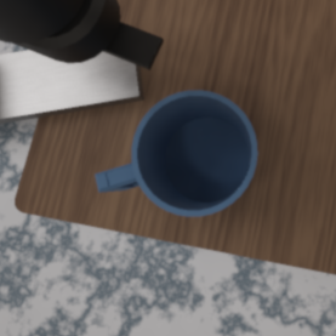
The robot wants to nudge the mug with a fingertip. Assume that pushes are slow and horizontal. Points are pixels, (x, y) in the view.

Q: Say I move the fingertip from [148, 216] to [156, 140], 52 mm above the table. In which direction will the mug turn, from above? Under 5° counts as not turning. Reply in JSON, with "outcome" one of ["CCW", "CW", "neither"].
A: {"outcome": "CW"}

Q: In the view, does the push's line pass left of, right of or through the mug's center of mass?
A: Left of it

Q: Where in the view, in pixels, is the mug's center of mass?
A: [194, 159]

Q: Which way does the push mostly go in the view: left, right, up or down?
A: up
